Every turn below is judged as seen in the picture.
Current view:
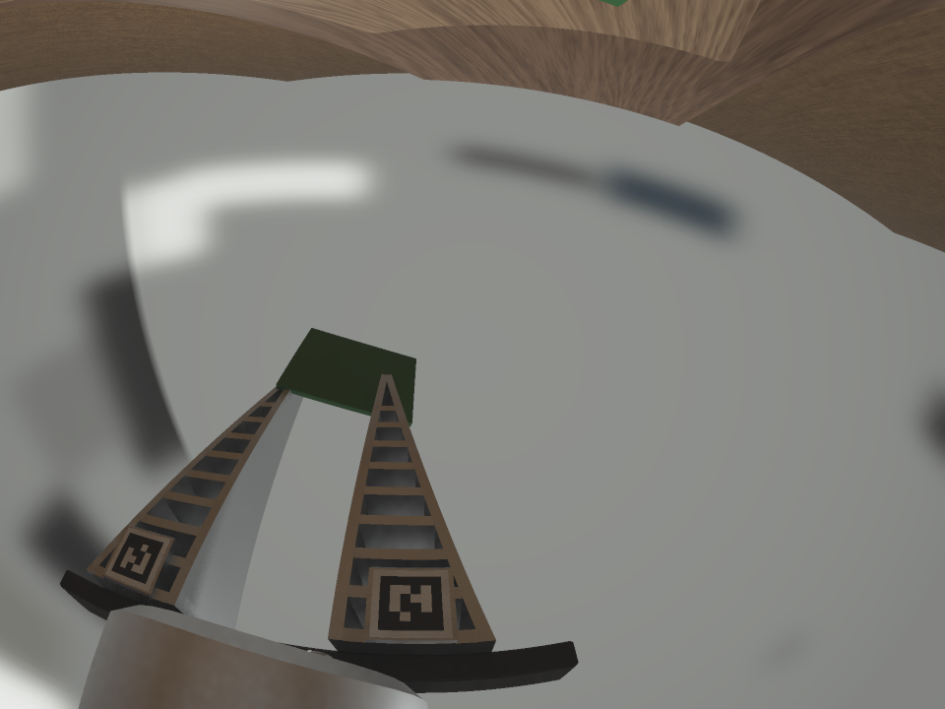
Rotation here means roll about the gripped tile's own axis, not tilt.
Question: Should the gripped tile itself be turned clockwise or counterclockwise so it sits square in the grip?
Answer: Counterclockwise
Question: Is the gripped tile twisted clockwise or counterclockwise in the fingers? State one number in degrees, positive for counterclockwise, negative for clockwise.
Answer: -18
